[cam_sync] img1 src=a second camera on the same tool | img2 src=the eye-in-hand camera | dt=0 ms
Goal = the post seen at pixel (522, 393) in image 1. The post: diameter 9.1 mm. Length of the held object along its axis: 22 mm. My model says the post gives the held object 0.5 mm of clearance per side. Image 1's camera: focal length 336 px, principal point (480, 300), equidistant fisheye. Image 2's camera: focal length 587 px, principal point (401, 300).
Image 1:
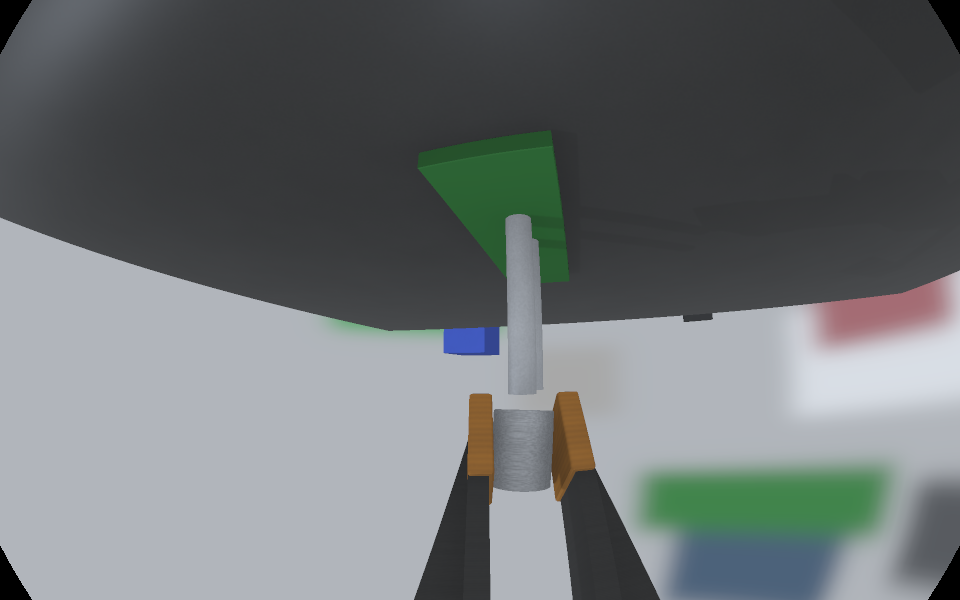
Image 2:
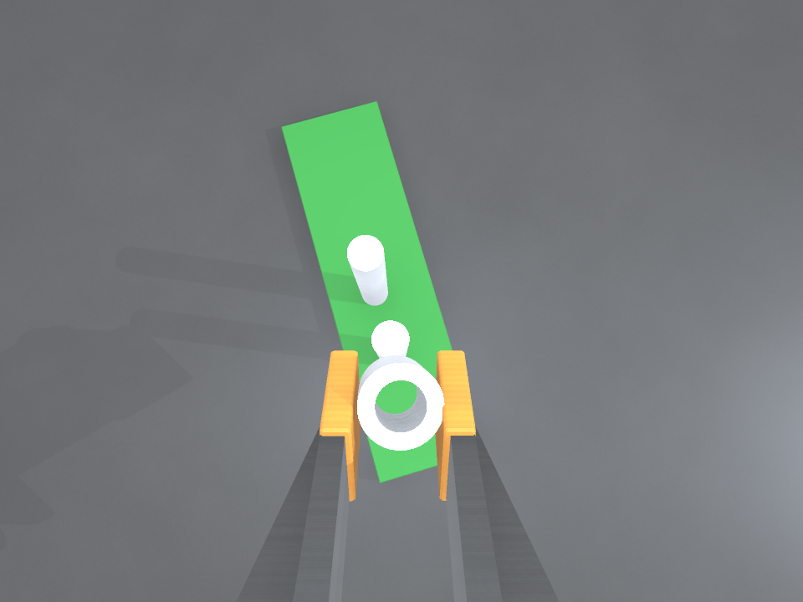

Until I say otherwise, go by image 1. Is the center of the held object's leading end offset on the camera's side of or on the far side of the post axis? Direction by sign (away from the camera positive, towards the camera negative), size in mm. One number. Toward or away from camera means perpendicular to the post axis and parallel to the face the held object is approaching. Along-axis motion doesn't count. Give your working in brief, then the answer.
Leading end at (523, 410), post at (522, 393)
Gap along the axis ≈ 3.8 mm
Pushed straight on, it lands at (523, 396)
Its miss has a component of 3.1 px towards the camera
Scale that way ≈ 0.25 px/mm
Offset = 3.1 / 0.25 = 12.4 mm
Answer: -12.4
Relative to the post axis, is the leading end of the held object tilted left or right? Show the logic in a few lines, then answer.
Leading end at (523, 410)
20 mm back along its center line: (520, 479)
If it were straight, that would be at (523, 477)
The difference has a component of 2.8 px left
At about 3.55 px/mm, that's 2.8 / 3.55 = 0.8 mm
Its back end leans asin(0.8 / 20) = 2° that way, so its leading end points right
Answer: right
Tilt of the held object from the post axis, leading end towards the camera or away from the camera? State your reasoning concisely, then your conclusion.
Leading end at (523, 410)
20 mm back along its center line: (520, 479)
If it were straight, that would be at (523, 477)
The difference has a component of 2.8 px towards the camera
At about 1.07 px/mm, that's 2.8 / 1.07 = 2.6 mm
Its back end leans asin(2.6 / 20) = 7° that way, so its leading end points away from the camera
Answer: away
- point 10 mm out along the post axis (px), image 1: (522, 424)
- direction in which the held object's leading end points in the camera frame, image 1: [0.06, -0.94, 0.33]
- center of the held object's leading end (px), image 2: (395, 391)
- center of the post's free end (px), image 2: (390, 339)
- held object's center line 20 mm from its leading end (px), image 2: (400, 405)
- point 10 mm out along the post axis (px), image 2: (389, 335)
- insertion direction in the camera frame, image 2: [-0.01, 0.15, 0.99]
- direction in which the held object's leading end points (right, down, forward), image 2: [-0.06, 0.02, 1.00]
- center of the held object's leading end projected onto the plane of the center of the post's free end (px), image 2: (395, 391)
